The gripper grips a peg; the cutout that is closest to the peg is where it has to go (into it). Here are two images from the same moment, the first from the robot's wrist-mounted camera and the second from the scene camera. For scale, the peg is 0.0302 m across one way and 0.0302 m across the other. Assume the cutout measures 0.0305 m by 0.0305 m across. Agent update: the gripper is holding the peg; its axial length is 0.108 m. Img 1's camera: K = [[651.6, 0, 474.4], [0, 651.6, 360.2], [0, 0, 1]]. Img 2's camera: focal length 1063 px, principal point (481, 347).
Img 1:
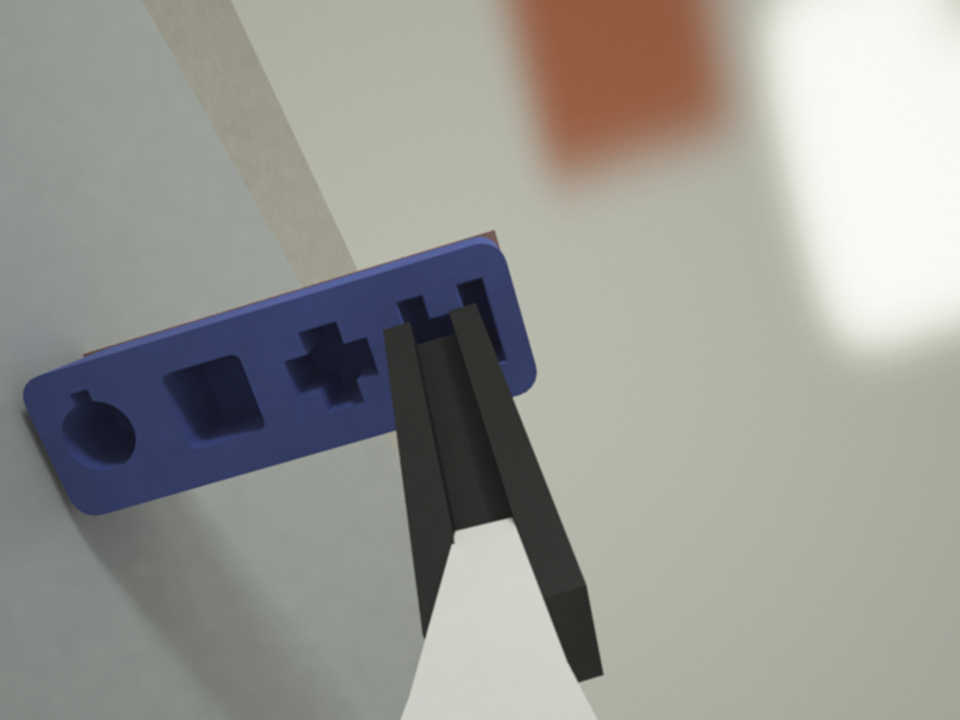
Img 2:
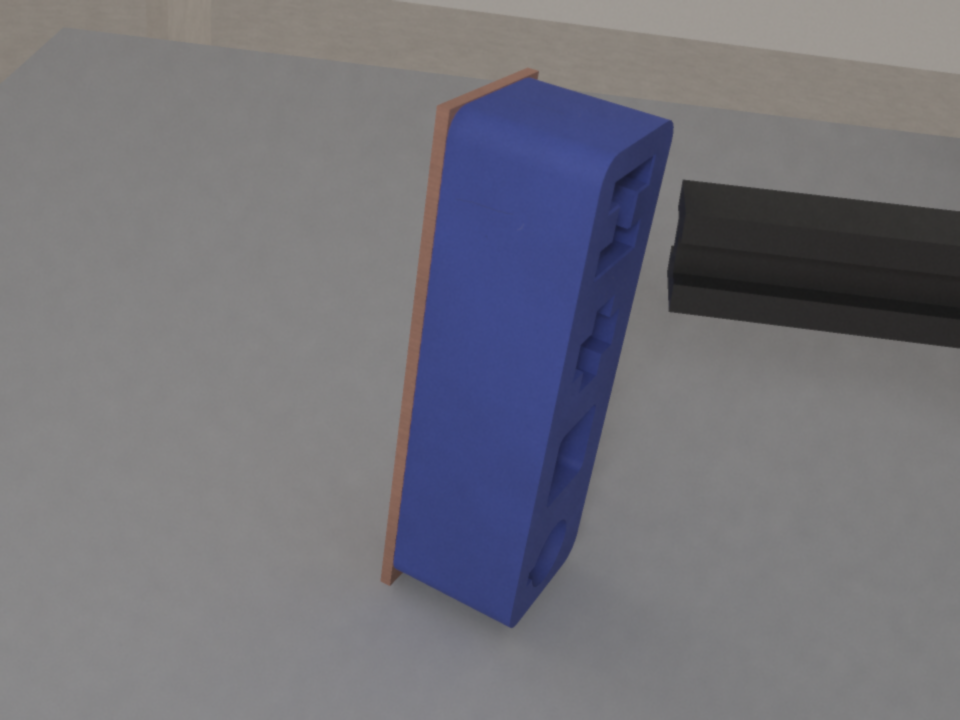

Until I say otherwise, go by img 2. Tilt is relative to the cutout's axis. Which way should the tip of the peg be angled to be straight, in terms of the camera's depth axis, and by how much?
Away from the camera, 18°
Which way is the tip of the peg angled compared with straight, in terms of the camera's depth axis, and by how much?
Toward the camera, 18°
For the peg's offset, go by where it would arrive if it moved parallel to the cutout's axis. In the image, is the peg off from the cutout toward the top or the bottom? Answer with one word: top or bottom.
bottom
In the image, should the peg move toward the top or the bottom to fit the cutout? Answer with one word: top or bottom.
top
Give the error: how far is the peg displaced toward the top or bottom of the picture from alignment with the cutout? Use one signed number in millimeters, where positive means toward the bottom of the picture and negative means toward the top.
+2.7 mm
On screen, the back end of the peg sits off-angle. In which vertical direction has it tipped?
Up
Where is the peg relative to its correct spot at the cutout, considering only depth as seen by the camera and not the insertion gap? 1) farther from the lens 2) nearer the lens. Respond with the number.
1
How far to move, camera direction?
4.8 mm toward the camera.
